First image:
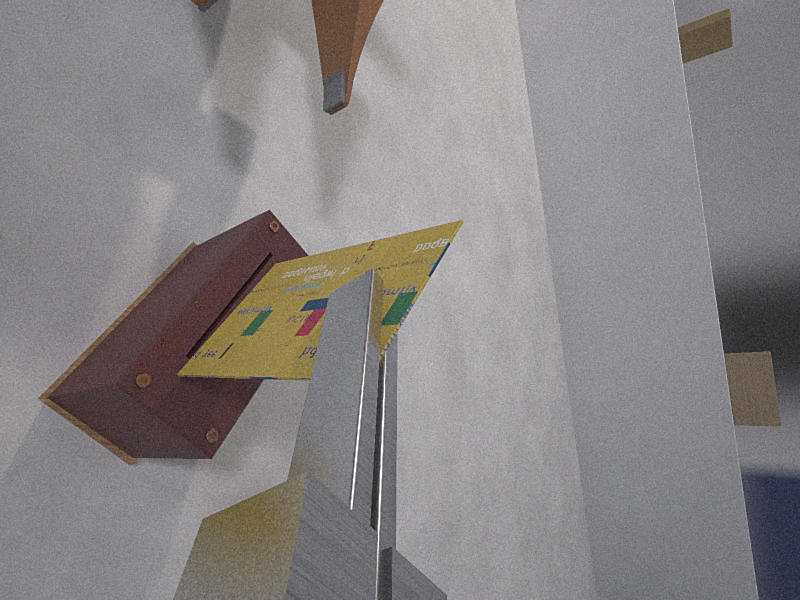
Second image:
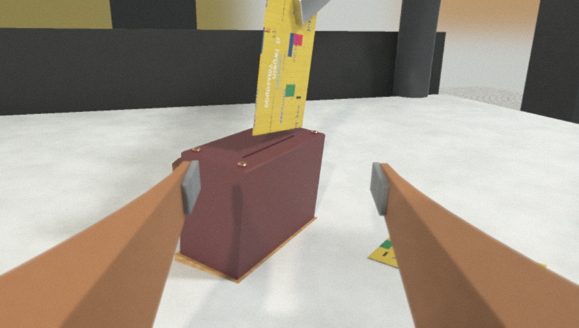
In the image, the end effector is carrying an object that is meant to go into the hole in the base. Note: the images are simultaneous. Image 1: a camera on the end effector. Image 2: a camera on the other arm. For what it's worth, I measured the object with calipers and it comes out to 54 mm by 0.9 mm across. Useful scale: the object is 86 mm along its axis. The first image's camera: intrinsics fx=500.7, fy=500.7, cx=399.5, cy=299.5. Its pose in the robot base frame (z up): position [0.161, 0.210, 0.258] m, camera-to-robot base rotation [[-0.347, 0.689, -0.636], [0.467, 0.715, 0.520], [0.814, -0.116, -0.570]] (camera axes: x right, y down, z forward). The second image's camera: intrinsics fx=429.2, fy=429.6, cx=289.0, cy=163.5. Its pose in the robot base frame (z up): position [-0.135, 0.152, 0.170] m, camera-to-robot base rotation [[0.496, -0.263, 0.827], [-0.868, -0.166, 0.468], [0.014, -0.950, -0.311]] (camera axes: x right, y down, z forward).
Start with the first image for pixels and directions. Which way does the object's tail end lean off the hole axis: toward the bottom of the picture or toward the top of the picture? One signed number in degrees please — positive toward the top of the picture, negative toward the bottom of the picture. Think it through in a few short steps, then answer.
Tip at (231, 315)
50 mm back along its center line: (322, 303)
If it were straight, that would be at (327, 285)
The difference has a component of 15.0 px toward the bottom of the picture
At about 3.53 px/mm, that's 15.0 / 3.53 = 4.2 mm
Its tail end leans asin(4.2 / 50) = 5° that way, so its tip points toward the top of the picture
Answer: -5
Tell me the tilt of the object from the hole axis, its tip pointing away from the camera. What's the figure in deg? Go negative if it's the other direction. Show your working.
Tip at (231, 315)
50 mm back along its center line: (322, 303)
If it were straight, that would be at (327, 285)
The difference has a component of 9.6 px nearer to the camera
At about 2.57 px/mm, that's 9.6 / 2.57 = 3.7 mm
Its tail end leans asin(3.7 / 50) = 4° that way, so its tip points further from the camera
Answer: 4
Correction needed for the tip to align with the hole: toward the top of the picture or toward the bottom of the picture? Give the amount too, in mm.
Up, 4.6 mm
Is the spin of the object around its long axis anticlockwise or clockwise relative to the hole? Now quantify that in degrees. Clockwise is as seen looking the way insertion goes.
Clockwise, 1°
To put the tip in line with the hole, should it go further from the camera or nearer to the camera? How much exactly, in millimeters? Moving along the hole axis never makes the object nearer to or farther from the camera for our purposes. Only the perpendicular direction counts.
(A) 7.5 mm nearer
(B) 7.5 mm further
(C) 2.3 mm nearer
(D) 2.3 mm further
B
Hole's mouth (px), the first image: (233, 300)
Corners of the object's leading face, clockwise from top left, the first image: (273, 266), (274, 267), (181, 373), (179, 371)
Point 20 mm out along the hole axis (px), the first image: (266, 289)
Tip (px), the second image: (279, 130)
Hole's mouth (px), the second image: (271, 145)
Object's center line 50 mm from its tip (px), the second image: (290, 42)
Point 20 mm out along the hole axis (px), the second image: (274, 111)
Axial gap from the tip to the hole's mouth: 6.8 mm
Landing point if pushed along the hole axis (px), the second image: (278, 142)
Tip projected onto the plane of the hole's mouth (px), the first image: (220, 318)
